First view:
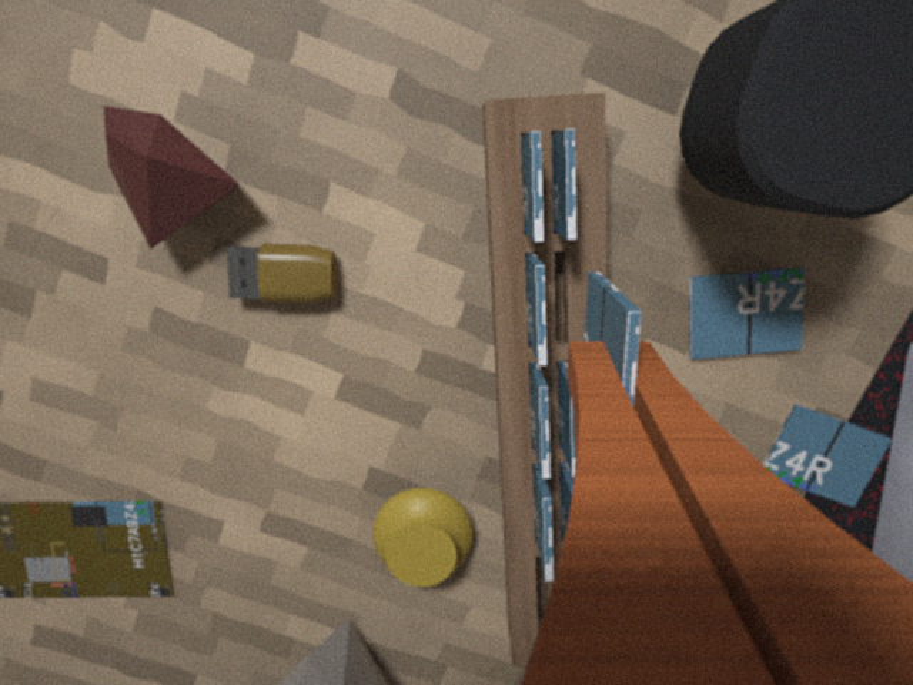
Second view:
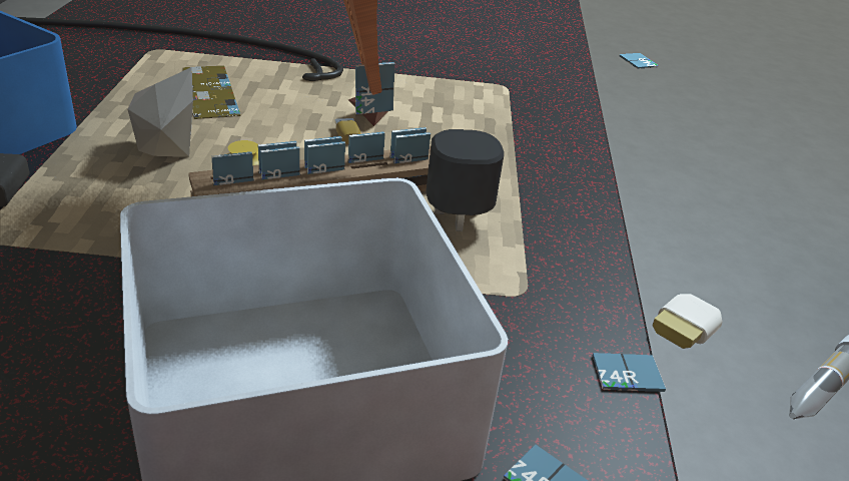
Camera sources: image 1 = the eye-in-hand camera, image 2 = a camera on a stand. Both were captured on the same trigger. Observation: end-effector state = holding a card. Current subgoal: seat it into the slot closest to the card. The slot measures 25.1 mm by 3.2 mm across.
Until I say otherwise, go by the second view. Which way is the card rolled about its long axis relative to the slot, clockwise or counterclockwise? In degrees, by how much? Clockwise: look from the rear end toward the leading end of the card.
4° clockwise
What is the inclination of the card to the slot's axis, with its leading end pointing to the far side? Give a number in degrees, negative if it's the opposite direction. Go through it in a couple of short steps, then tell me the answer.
If it were straight, the card would be seen about 64° from end-on
It's seen about 63° from end-on
Its rear end leans 64 - 63 = 1° to the near side, so its leading end points to the far side
Answer: +1
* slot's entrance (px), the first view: x=561, y=298
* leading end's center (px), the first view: x=589, y=329
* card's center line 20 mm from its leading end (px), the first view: x=612, y=360
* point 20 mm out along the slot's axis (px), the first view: x=574, y=315
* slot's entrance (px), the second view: x=369, y=165
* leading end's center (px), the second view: x=374, y=112
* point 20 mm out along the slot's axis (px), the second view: x=371, y=138
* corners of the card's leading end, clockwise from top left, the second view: x=355, y=113, x=392, y=109, x=393, y=110, x=356, y=114
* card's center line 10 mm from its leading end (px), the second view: x=374, y=97
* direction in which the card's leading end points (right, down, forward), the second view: [-0.05, 0.81, 0.59]
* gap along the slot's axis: 38.5 mm
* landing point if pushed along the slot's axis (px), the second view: x=371, y=165
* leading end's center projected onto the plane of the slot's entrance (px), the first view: x=561, y=293
